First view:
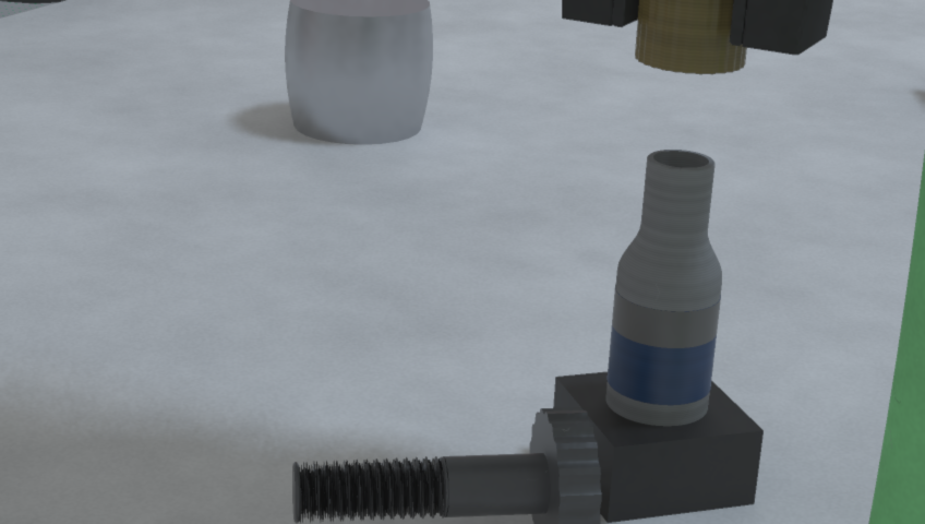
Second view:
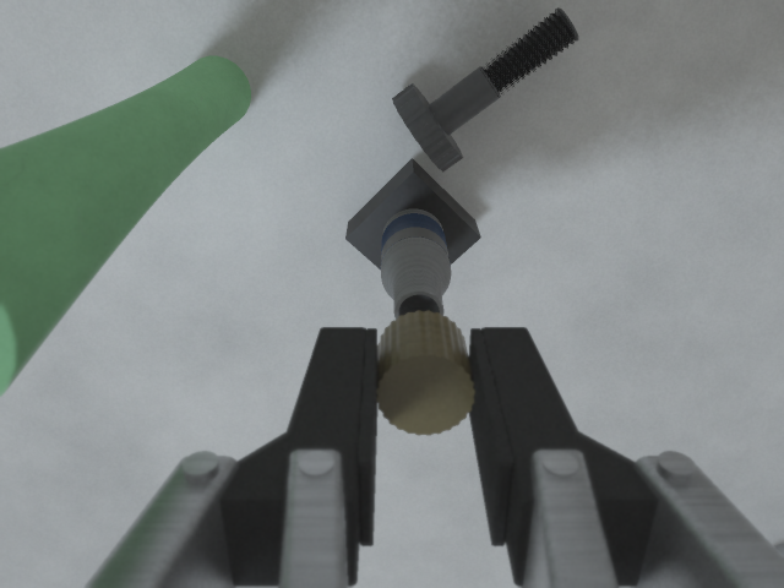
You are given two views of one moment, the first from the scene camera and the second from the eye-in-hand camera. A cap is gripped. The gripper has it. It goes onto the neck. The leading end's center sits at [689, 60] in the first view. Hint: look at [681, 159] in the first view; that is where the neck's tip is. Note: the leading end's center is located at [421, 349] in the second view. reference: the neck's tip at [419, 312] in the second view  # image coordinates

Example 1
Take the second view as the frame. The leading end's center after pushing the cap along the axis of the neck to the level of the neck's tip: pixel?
[418, 309]
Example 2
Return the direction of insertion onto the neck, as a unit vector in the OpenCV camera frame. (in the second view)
[0.00, -0.45, 0.89]
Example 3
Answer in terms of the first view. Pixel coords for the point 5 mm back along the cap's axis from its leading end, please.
[692, 29]
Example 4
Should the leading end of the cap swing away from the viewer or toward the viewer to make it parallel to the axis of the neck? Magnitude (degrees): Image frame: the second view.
0°
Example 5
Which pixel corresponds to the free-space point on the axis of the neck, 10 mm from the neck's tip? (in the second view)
[420, 335]
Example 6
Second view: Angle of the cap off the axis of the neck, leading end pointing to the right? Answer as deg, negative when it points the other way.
0
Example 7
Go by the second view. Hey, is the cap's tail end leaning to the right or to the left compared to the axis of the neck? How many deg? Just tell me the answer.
0°
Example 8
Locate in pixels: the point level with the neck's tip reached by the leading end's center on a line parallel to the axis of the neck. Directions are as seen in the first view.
[679, 160]
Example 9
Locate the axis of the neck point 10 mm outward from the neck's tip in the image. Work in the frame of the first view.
[686, 100]
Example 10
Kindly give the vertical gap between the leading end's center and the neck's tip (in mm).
16.9 mm
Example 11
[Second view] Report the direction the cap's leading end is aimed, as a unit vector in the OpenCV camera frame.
[0.00, -0.45, 0.89]
